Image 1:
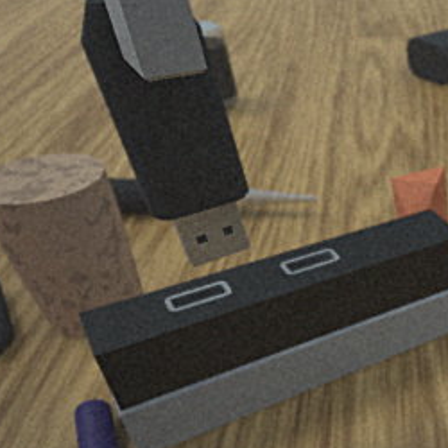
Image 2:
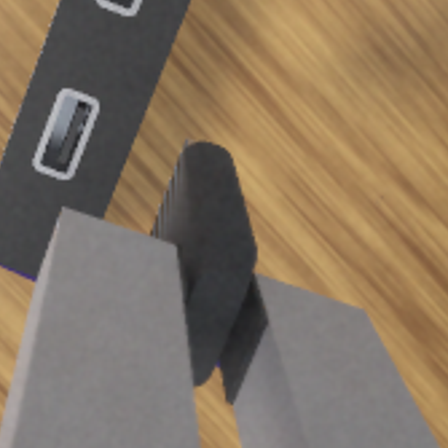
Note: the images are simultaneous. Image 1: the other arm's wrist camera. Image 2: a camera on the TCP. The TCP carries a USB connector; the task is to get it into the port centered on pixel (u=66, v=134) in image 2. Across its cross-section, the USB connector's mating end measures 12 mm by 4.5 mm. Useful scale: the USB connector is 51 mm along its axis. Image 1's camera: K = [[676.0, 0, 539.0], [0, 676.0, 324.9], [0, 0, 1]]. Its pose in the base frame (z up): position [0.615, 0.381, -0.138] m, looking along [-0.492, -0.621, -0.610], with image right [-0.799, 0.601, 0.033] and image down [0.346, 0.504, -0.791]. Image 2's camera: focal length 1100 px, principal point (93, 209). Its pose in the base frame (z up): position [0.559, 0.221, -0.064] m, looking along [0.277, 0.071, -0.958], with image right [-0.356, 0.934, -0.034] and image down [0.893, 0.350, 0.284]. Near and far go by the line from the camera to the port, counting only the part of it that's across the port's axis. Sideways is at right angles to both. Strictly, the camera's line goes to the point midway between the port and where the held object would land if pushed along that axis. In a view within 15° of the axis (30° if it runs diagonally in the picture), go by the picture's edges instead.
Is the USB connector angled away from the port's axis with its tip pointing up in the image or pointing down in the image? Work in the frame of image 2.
Up
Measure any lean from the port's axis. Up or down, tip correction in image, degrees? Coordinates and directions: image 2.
Down 2°
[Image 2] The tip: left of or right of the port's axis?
Right
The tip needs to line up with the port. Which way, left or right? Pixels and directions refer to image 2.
Left
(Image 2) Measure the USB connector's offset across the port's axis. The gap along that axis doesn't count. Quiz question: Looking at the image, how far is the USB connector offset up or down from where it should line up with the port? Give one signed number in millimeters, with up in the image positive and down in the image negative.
-2.1 mm
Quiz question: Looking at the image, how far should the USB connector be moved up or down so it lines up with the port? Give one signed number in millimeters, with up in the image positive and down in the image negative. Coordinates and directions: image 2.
+2.1 mm
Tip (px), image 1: (219, 253)
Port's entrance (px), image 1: (198, 296)
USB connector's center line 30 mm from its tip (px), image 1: (171, 116)
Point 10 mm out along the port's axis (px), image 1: (186, 261)
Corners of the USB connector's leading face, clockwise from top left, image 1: (187, 258), (243, 239), (251, 248), (193, 268)
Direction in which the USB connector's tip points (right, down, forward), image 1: [0.00, 0.78, 0.63]
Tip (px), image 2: (186, 180)
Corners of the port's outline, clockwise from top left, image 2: (65, 94), (93, 105), (66, 174), (39, 164)
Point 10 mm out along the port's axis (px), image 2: (62, 149)
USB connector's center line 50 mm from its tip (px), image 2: (203, 327)
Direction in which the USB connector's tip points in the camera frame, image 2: [0.05, -0.32, 0.95]
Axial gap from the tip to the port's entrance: 19.7 mm
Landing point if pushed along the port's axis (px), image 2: (180, 148)
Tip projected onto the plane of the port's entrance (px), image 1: (241, 326)
